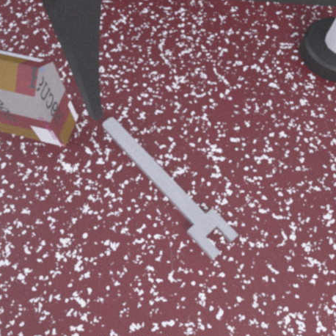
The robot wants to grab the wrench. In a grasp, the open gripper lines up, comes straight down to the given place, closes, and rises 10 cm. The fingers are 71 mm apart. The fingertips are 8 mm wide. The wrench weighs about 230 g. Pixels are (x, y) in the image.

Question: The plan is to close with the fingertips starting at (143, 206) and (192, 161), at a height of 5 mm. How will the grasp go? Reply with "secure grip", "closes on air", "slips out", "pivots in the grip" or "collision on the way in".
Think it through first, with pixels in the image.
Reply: Way in: clear.
The fingers overlap it by 4 mm from their tips.
Width at the pads: 15 mm
Once gripped, the pads press on it head-on.
Weight: about 230 g
Center of mass: (167, 185), 1 mm horizontally from the middle of where it's gripped
The pads can hold that.
Answer: secure grip
